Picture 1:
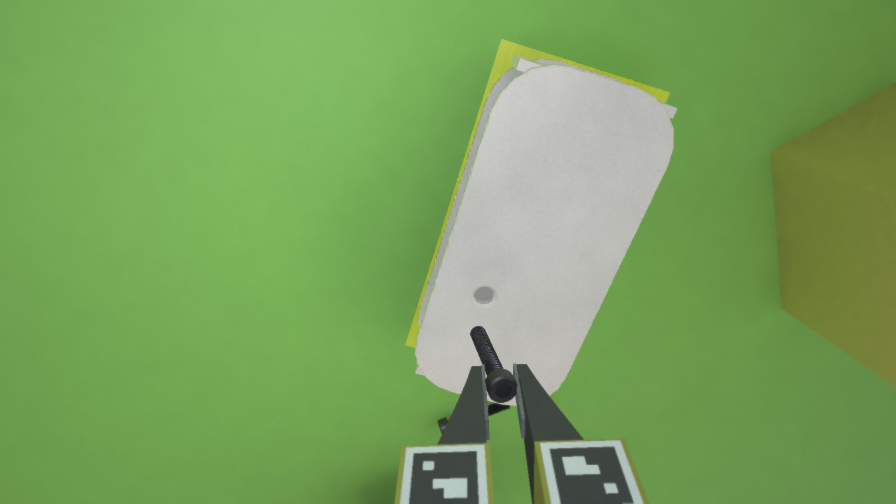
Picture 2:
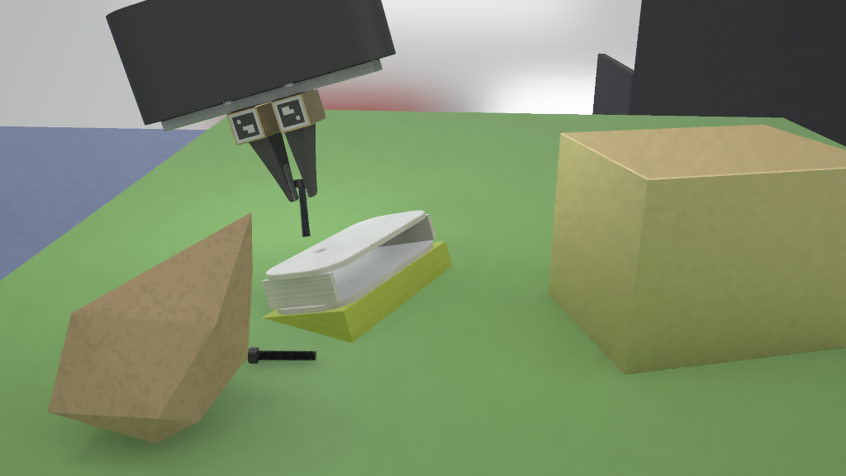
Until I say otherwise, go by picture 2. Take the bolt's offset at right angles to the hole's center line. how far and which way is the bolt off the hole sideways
4.8 mm left
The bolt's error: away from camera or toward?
Toward the camera.
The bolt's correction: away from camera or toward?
Away from the camera.
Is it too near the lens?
Yes
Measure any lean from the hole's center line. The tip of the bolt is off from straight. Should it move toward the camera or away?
away
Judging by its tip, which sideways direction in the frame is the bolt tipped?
Left
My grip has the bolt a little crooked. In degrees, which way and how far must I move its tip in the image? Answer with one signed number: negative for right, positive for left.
-11°
